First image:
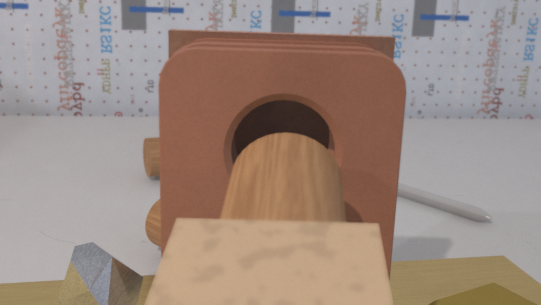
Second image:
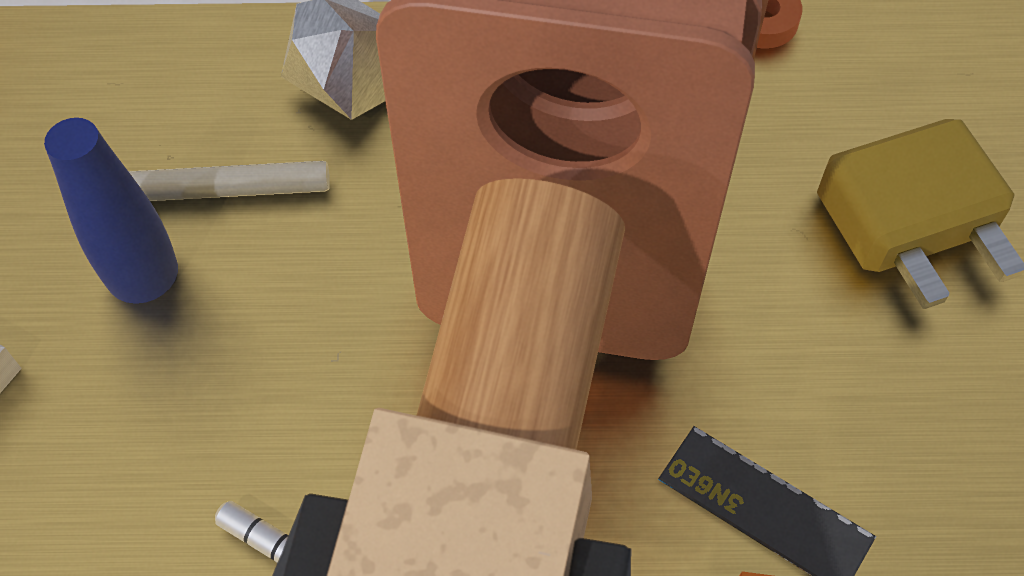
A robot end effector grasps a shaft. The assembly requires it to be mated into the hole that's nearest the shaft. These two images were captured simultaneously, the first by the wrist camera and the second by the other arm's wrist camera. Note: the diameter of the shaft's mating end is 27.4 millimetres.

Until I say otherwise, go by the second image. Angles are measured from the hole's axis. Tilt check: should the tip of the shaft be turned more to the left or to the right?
left
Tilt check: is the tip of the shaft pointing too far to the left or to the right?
right
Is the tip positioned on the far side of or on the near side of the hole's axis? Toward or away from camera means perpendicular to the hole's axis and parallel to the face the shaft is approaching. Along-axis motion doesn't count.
far side
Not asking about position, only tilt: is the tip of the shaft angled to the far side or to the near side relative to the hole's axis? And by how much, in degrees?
near side, 10.7 deg
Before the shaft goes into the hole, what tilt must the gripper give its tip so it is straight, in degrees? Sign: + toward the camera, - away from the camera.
-10.7°
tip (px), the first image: [286, 183]
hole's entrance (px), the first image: [283, 152]
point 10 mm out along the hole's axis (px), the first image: [283, 163]
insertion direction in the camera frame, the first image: [0.00, -0.26, 0.97]
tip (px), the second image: [549, 214]
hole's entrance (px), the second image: [562, 127]
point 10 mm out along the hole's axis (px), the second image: [554, 170]
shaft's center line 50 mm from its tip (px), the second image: [483, 485]
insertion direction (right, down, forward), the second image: [0.18, -0.85, 0.50]
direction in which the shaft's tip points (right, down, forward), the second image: [0.23, -0.92, 0.33]
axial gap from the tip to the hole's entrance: 17.3 mm
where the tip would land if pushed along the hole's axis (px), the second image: [565, 138]
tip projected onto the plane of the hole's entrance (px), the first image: [284, 164]
